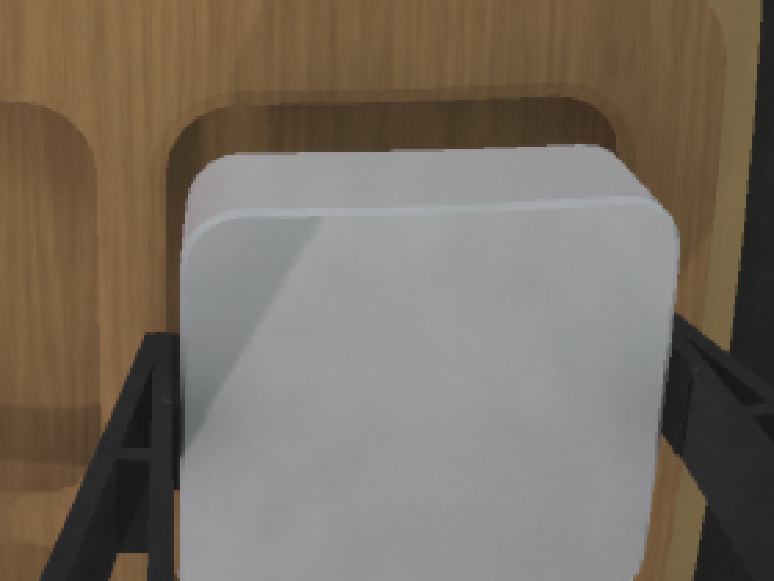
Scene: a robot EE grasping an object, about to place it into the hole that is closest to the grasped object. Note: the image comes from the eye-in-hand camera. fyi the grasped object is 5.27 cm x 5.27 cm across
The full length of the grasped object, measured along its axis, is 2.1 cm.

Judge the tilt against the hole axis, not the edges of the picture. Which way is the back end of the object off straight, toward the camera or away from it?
Toward the camera, by 2.1°.

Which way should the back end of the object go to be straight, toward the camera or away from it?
Away from the camera, by 2.1°.

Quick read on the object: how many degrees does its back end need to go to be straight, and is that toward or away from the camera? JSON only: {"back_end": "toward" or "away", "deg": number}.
{"back_end": "away", "deg": 2.1}
